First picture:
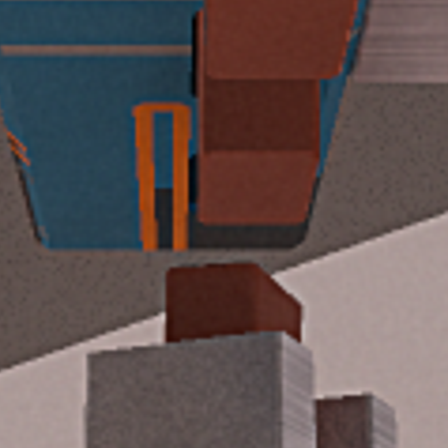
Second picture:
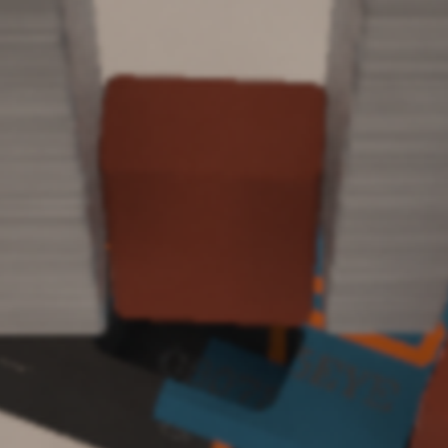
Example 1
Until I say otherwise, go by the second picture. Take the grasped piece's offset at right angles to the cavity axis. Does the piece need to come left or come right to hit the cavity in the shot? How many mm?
Left, 2 mm
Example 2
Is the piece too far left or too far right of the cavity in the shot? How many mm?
Right, 2 mm
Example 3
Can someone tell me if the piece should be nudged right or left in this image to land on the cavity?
It should be nudged left.
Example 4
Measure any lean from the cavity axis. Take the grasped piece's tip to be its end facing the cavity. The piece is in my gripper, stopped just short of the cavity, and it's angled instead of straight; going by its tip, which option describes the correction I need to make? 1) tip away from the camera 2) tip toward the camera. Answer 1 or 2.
1
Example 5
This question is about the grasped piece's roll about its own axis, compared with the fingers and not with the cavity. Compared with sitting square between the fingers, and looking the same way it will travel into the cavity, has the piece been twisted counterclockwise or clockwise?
clockwise
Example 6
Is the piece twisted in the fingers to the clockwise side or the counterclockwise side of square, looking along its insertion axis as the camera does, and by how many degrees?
the clockwise side, 3.5 degrees
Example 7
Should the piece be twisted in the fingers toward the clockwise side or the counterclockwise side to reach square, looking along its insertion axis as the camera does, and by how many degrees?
the counterclockwise side, 3.5 degrees
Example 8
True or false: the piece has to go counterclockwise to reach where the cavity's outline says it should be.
False.
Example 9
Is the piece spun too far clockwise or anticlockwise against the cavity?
anticlockwise
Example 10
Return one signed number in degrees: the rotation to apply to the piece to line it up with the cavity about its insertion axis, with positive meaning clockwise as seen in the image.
19.8
